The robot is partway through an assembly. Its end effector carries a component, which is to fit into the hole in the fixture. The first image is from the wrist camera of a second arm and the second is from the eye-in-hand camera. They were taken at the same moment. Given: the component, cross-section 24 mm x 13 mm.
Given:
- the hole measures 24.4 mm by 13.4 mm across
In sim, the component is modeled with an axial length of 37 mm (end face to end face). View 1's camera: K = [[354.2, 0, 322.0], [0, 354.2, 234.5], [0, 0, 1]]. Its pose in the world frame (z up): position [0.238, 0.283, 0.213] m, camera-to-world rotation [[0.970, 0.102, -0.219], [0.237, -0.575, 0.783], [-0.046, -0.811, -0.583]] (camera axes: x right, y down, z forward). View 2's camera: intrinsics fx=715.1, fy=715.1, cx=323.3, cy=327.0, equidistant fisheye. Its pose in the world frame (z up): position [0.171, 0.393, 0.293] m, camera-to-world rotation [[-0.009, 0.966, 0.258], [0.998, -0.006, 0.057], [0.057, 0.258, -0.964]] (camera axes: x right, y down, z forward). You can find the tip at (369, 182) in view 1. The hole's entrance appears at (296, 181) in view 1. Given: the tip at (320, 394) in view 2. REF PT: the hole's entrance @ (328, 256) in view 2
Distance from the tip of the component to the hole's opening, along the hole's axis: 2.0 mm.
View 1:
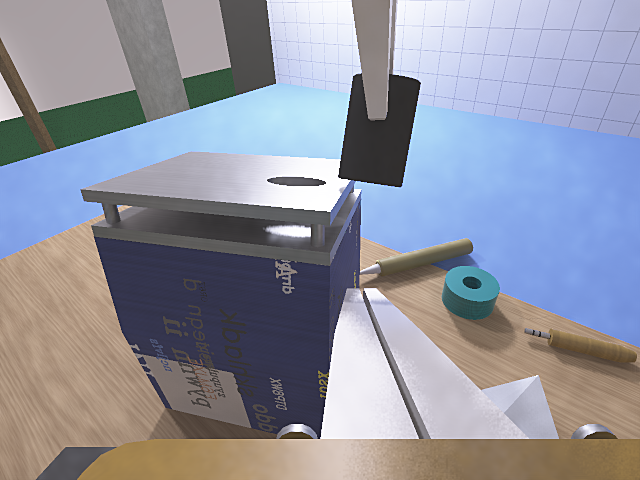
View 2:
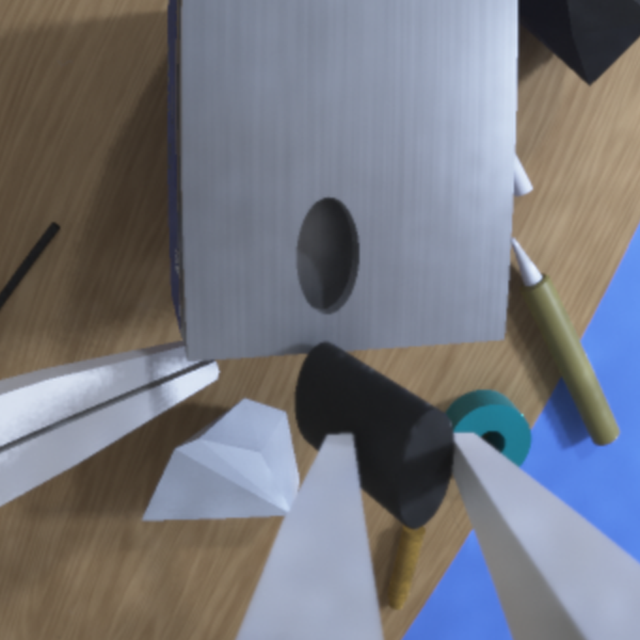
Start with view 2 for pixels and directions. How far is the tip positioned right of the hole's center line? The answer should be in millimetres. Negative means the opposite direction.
-2.2
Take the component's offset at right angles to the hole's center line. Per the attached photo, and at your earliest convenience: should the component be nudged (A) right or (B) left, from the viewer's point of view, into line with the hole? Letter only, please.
A
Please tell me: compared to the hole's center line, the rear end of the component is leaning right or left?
right
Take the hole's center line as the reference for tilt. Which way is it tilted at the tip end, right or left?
left
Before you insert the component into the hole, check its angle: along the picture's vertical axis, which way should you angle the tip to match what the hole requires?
Down
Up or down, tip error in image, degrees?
Up 5°
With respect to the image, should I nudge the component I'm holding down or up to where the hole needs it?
up
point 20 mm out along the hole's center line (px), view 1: (294, 129)
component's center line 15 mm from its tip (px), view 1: (376, 141)
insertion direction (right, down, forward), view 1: [0.00, 0.91, 0.42]
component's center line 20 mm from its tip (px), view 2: (373, 433)
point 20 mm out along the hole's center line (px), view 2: (357, 274)
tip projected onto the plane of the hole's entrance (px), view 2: (318, 391)
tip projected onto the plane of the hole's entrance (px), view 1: (368, 188)
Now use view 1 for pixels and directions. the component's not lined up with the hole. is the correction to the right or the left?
to the left
